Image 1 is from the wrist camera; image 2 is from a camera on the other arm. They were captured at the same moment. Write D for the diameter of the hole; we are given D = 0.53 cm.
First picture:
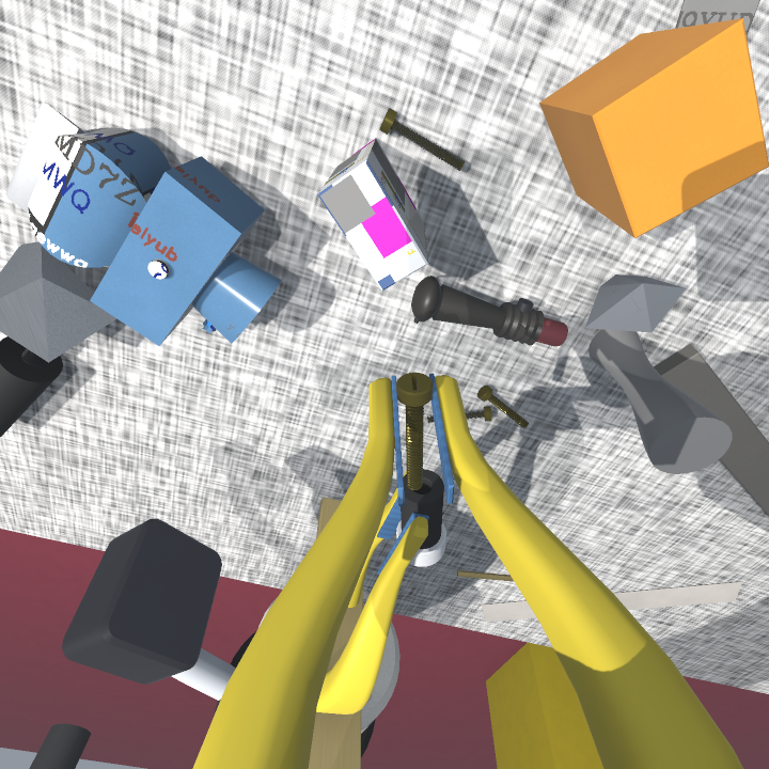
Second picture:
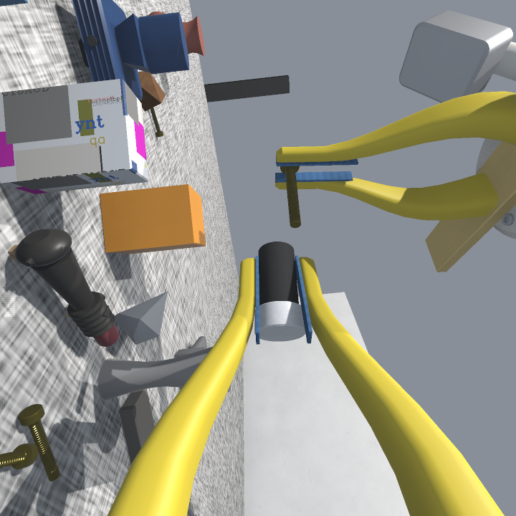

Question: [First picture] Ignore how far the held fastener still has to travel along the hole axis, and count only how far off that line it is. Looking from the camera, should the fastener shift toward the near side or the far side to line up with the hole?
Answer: Far side
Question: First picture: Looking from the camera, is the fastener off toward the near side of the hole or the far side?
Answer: Near side
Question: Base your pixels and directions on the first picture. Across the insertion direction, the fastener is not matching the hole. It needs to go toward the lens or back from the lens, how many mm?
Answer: Back from the lens, 7.2 mm.
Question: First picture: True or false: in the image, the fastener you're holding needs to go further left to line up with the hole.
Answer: False
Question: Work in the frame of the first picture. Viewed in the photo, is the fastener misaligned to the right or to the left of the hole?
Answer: Left
